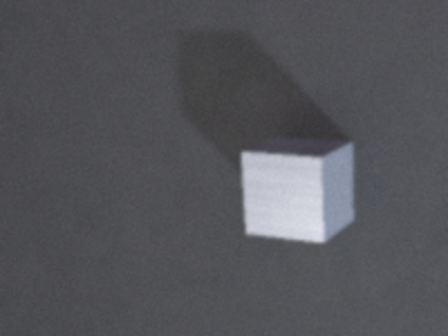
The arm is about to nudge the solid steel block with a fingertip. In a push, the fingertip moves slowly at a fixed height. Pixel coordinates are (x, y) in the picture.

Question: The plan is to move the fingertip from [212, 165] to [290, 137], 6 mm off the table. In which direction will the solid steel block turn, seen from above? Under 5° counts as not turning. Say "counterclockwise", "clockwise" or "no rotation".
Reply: clockwise
